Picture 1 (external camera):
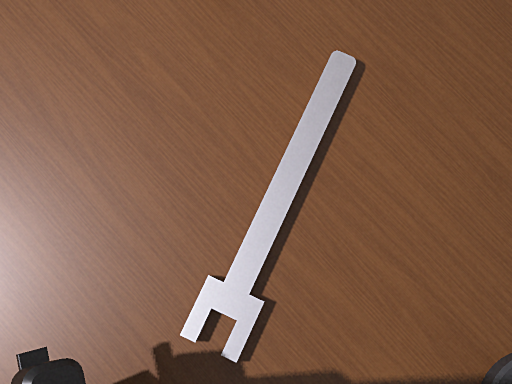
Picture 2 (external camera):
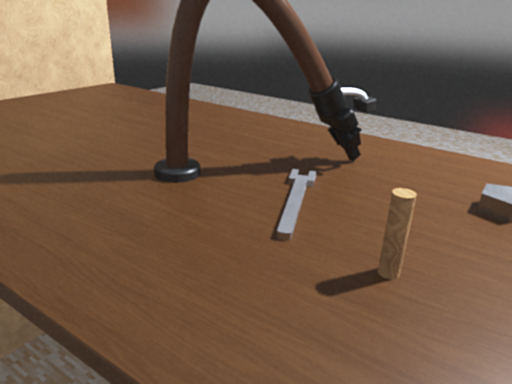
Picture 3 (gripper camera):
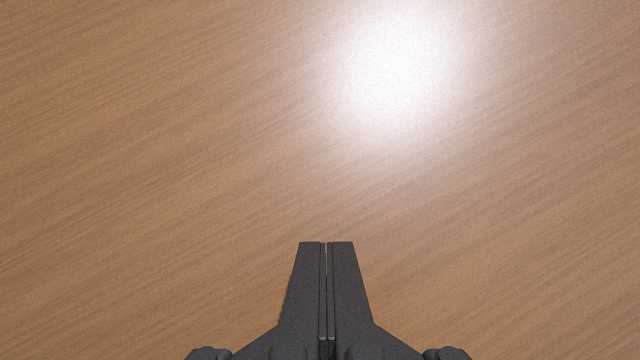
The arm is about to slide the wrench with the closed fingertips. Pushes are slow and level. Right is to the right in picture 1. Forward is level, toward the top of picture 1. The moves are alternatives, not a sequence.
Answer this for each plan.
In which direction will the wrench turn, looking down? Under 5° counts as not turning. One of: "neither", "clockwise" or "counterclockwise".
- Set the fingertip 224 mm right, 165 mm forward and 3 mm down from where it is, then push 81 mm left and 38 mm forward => counterclockwise
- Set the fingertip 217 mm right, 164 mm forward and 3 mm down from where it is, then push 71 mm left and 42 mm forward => counterclockwise
